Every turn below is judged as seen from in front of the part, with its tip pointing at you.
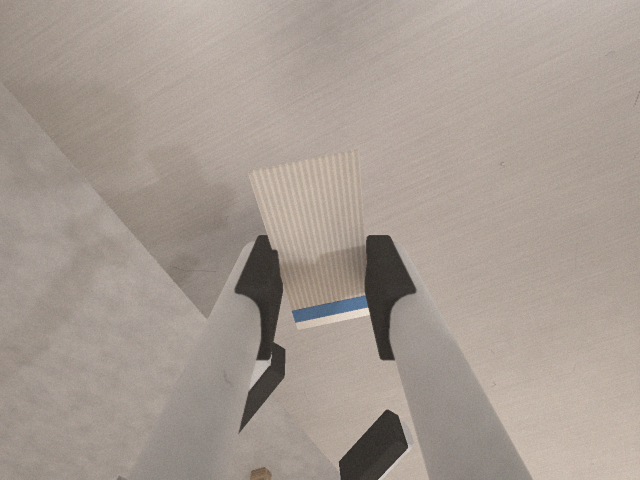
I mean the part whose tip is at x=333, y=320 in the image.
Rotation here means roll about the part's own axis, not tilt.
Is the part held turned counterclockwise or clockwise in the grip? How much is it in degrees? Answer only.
Clockwise, 9.3 degrees
